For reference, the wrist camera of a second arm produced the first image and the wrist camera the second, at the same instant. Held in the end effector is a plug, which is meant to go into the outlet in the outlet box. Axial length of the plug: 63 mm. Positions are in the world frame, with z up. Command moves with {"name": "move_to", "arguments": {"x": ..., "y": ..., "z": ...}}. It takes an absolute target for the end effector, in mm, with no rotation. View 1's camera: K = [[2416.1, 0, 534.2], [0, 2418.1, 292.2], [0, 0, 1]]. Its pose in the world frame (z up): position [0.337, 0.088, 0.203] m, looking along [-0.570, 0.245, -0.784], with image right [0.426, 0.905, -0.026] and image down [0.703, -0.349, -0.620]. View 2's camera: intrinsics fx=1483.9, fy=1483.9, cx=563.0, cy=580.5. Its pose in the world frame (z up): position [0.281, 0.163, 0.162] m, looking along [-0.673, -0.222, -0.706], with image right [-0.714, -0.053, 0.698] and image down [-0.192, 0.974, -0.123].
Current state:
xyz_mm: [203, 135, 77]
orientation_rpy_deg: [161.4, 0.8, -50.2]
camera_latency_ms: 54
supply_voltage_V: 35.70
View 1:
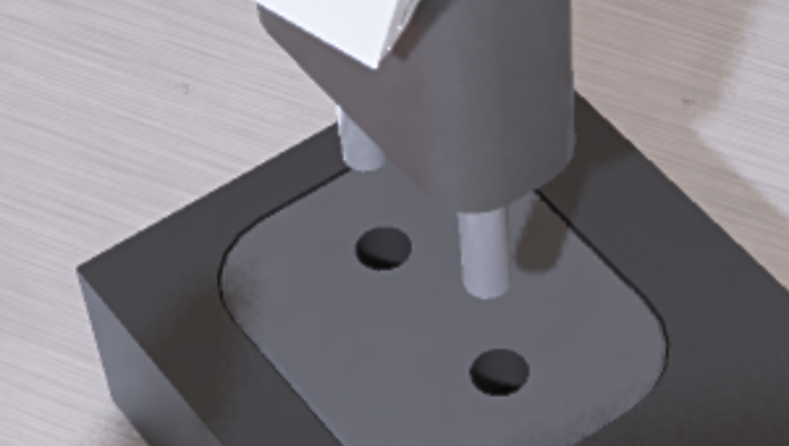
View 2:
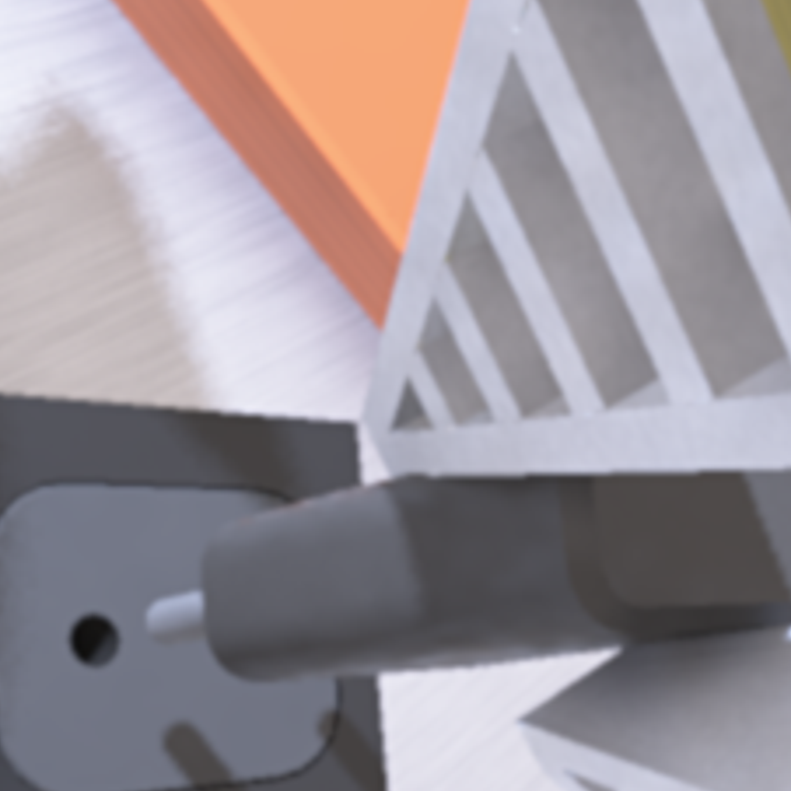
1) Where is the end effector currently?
[203, 135, 77]

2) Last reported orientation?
[161.4, 0.8, -50.2]

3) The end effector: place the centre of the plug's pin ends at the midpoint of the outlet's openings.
{"name": "move_to", "arguments": {"x": 203, "y": 135, "z": 64}}

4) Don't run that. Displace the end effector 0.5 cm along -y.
{"name": "move_to", "arguments": {"x": 203, "y": 130, "z": 77}}
